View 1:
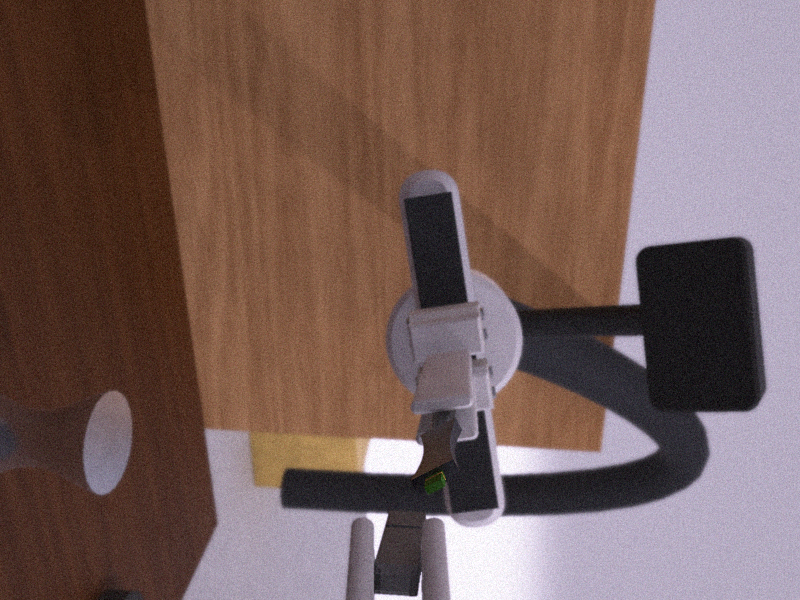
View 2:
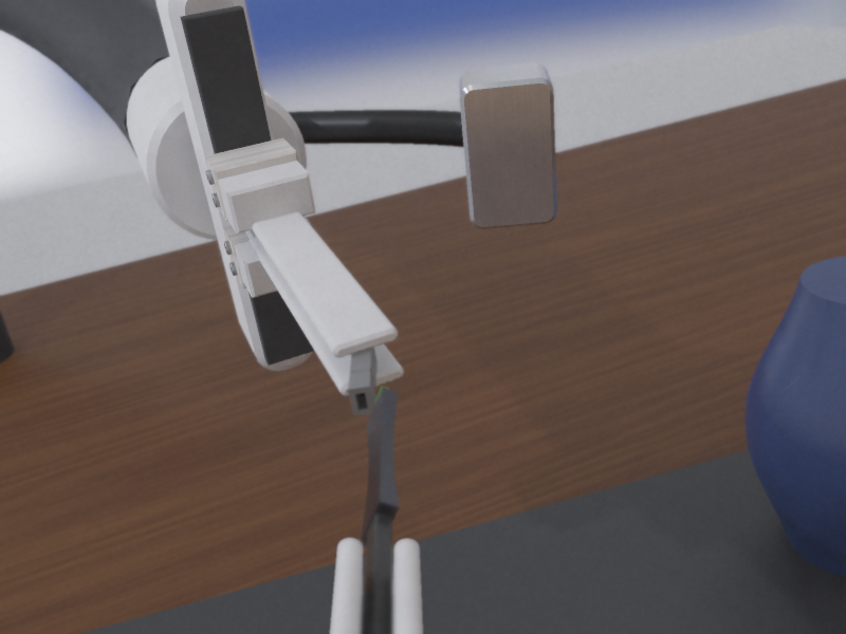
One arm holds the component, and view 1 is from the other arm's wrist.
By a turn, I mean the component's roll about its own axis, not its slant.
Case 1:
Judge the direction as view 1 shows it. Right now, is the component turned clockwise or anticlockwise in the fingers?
Anticlockwise

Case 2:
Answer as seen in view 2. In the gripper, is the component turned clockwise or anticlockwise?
Clockwise

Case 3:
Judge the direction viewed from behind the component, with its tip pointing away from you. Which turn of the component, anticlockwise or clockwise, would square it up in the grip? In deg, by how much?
19° anticlockwise

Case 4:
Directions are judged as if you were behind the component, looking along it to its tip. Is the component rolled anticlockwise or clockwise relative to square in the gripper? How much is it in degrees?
19° clockwise
